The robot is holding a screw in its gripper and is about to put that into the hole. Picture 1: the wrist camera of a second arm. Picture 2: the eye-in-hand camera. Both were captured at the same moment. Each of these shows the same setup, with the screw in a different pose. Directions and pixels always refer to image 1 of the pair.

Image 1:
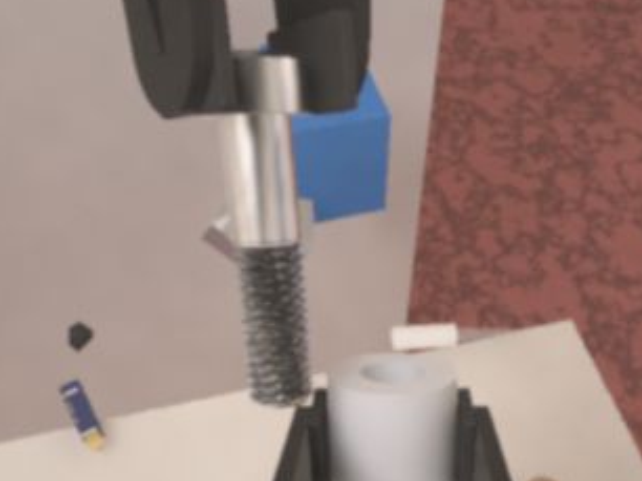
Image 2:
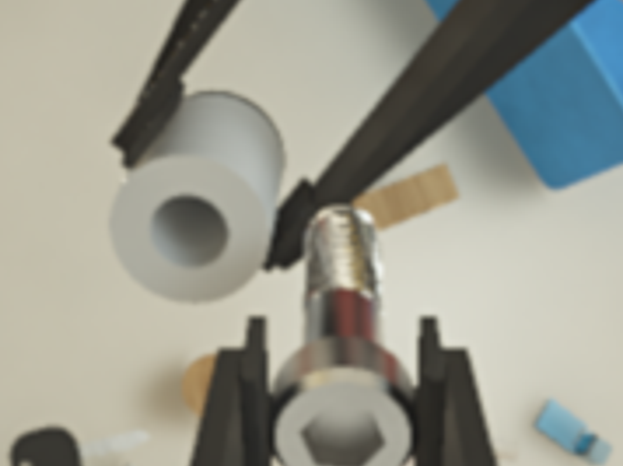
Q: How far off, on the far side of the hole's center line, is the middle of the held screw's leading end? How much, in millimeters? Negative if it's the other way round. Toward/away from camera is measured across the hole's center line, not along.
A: -14.1

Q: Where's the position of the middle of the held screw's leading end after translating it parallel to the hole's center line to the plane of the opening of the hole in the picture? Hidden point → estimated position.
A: (282, 399)

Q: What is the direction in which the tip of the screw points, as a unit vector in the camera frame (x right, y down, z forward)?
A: [0.04, 0.95, 0.31]

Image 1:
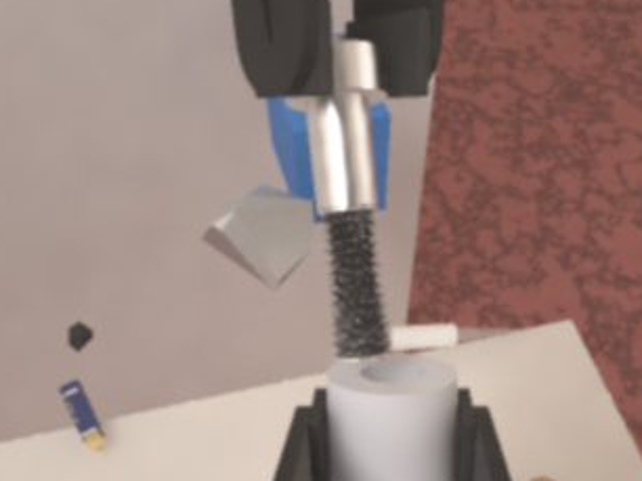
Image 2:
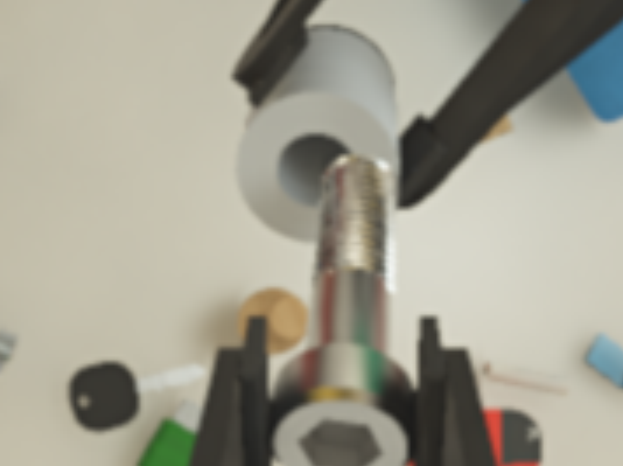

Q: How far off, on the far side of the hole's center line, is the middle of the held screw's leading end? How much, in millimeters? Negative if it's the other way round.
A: -4.3

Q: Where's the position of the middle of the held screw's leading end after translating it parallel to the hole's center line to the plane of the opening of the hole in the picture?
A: (363, 379)

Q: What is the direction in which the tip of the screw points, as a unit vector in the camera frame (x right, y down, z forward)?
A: [0.09, 0.98, 0.17]

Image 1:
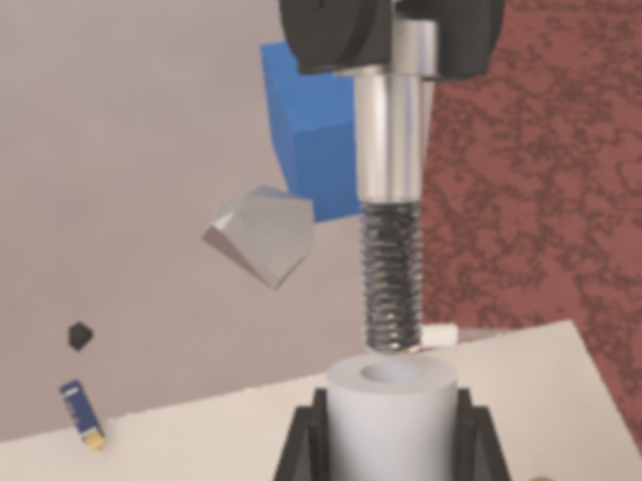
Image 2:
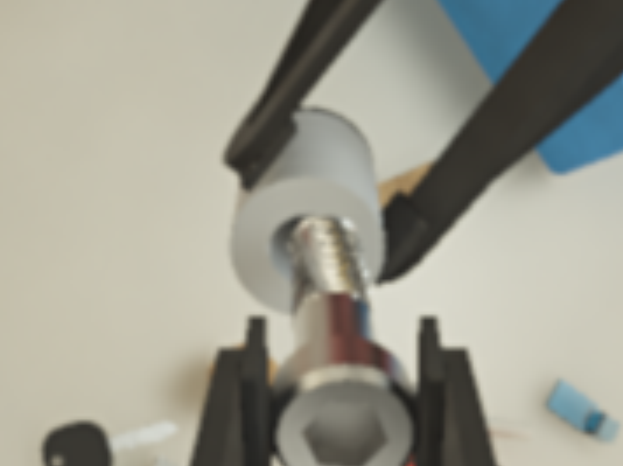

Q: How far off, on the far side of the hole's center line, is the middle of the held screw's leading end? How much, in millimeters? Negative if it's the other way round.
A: -5.1

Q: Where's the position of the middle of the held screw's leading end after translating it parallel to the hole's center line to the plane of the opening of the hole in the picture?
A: (392, 380)

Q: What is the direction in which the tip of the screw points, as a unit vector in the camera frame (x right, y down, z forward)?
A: [0.01, 0.94, 0.35]

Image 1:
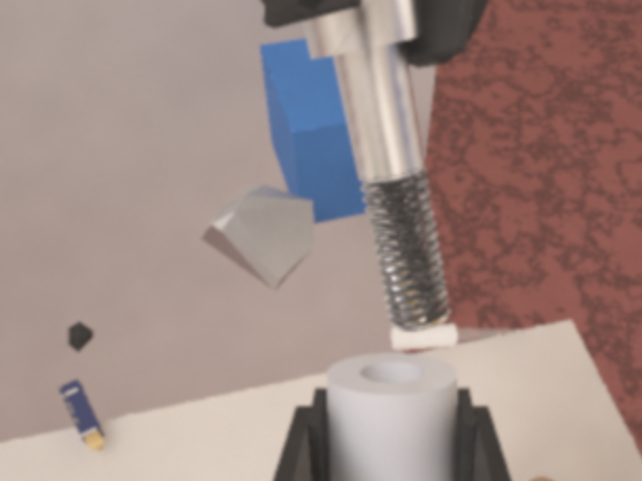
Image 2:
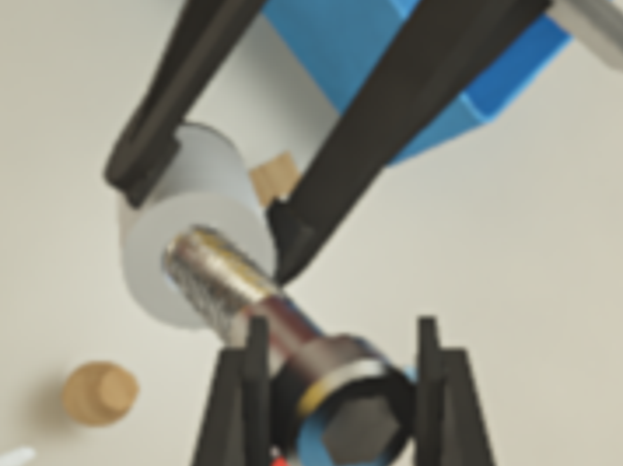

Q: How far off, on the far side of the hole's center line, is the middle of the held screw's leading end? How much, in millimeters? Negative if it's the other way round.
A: -5.0

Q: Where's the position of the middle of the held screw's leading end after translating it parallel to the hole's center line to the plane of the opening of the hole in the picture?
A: (419, 380)

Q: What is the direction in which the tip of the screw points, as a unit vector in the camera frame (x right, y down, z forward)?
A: [0.19, 0.86, 0.47]

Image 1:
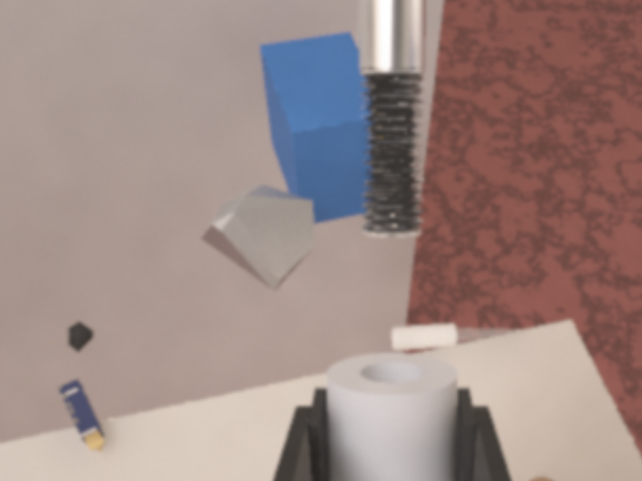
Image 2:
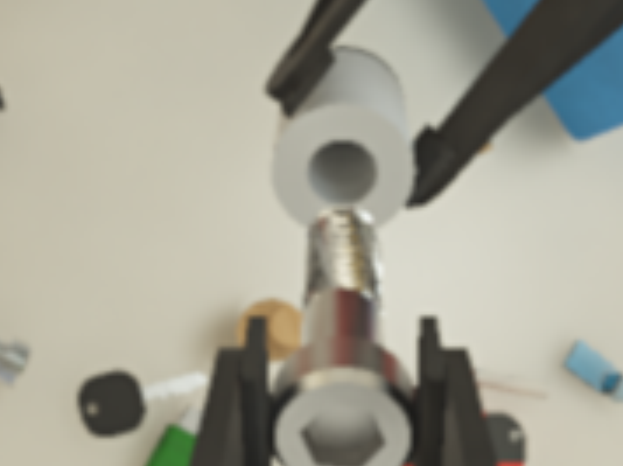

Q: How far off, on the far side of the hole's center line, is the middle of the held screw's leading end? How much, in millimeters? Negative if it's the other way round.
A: 0.0

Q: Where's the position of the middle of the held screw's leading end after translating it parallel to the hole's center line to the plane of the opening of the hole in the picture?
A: (392, 372)

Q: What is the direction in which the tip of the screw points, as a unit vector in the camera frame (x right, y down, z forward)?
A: [0.00, 0.95, 0.32]
